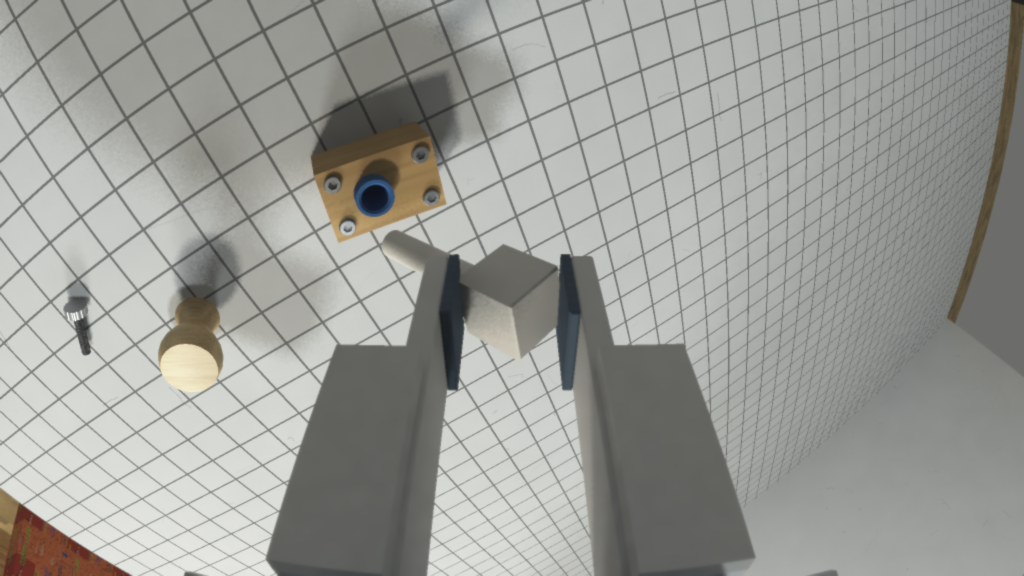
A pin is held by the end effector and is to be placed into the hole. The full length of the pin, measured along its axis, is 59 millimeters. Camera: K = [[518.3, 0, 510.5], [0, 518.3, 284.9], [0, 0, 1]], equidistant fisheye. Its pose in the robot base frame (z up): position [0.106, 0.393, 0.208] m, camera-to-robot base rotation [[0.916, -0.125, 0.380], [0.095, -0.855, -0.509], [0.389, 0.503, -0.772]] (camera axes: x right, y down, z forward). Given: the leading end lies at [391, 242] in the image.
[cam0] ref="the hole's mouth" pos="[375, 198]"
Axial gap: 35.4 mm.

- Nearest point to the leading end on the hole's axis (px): [394, 240]

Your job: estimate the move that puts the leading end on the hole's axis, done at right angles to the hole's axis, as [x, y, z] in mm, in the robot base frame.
[0.9, 0.7, 0.0]

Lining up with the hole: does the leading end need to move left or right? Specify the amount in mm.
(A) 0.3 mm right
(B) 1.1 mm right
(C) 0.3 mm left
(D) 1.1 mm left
B

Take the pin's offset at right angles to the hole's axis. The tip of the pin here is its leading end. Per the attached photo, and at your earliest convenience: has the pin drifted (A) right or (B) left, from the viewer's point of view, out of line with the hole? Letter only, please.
B

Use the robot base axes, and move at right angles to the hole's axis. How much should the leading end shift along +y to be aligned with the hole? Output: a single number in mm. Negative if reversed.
0.7
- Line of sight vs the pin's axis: 40°
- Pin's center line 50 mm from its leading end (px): [512, 301]

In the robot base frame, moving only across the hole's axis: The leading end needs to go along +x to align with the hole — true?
Yes
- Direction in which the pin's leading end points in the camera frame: [-0.74, -0.34, 0.59]

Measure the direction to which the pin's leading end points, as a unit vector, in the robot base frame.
[-0.41, -0.08, -0.91]
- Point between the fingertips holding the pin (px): [509, 292]
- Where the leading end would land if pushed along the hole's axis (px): [373, 200]
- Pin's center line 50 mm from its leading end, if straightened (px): [435, 338]
